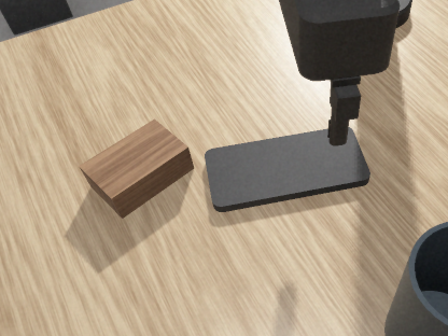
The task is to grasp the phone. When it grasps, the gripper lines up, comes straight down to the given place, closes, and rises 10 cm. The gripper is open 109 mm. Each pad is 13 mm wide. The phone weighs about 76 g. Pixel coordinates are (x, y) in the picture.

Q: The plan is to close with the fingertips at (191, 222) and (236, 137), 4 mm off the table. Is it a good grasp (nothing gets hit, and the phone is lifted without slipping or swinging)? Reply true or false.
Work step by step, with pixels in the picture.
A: Way in: clear.
The fingers overlap it by 5 mm from their tips.
They meet a corner or a slope.
That's too steep for friction to hold.
Answer: false
